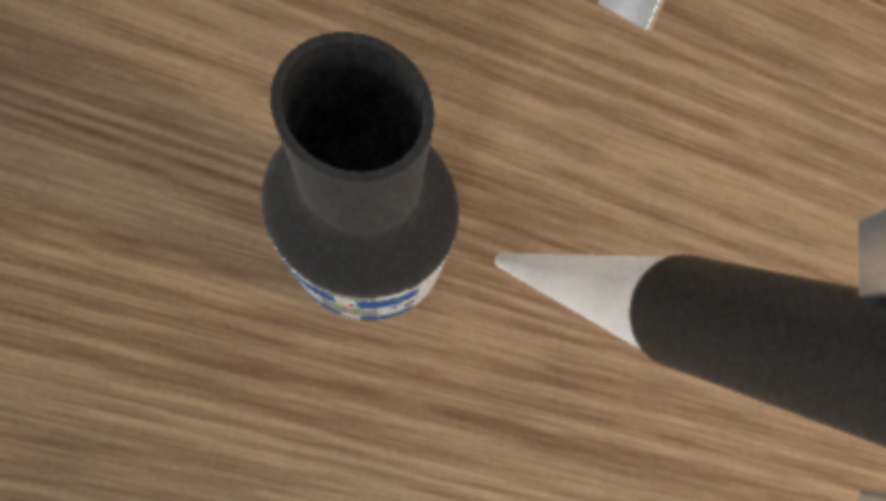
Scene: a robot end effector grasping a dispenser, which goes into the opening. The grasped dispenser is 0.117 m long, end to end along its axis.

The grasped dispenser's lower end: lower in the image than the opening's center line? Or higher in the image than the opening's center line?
lower
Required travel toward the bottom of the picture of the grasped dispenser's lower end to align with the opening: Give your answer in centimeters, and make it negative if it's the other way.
-2.14
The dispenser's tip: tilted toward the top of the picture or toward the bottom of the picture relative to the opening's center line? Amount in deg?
up, 12°
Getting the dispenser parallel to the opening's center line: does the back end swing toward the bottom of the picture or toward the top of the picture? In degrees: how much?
up, 12°
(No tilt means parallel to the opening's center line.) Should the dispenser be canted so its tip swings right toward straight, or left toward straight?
Right
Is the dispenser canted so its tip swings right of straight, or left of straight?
Left
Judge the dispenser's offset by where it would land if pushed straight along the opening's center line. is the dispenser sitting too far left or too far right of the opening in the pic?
too far right
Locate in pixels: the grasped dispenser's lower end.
(502, 260)
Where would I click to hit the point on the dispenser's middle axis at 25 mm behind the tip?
(569, 279)
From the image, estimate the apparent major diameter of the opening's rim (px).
146 px
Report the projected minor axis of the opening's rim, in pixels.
126 px
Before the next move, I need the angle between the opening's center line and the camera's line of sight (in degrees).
14°
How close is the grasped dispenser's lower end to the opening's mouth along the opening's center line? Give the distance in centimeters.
Can't tell exactly from nearly end-on: roughly 0.00 to 0.70 cm. A look from the side would help.
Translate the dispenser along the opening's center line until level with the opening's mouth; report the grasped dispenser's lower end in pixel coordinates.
(501, 261)
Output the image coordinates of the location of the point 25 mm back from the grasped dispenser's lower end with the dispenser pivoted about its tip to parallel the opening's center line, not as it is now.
(522, 238)
